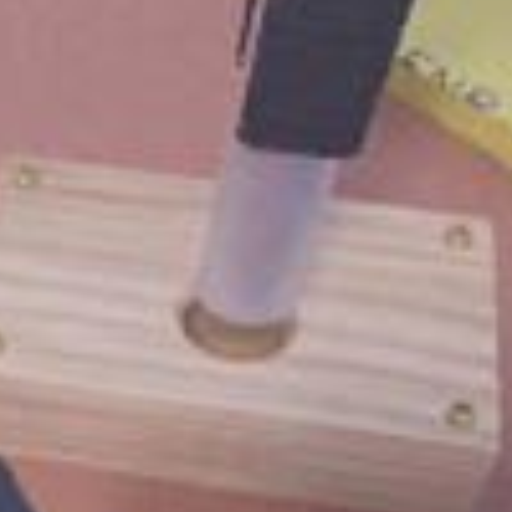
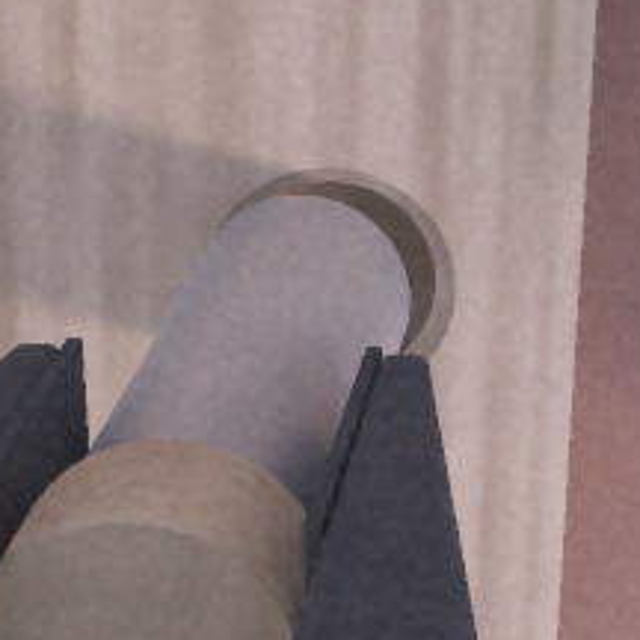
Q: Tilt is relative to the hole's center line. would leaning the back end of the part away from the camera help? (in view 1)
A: no

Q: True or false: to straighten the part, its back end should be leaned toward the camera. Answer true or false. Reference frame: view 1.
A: true

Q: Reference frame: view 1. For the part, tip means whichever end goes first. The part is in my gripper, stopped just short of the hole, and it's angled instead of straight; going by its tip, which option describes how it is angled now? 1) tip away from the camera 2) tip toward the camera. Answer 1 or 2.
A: 2

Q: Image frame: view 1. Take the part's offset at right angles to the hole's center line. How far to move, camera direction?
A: 1.7 mm toward the camera.

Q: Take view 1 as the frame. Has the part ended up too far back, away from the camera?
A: Yes
